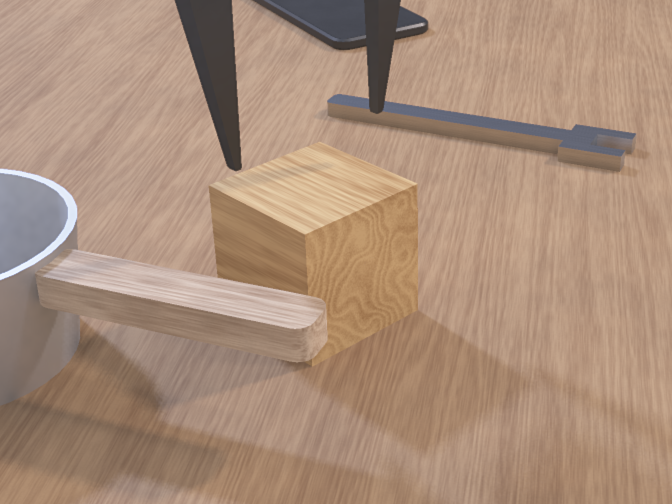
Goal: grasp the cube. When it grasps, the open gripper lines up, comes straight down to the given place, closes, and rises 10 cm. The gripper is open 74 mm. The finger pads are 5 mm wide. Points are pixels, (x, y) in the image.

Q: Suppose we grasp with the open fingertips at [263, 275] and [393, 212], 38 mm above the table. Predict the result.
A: It's held firmly, and lifts cleanly.
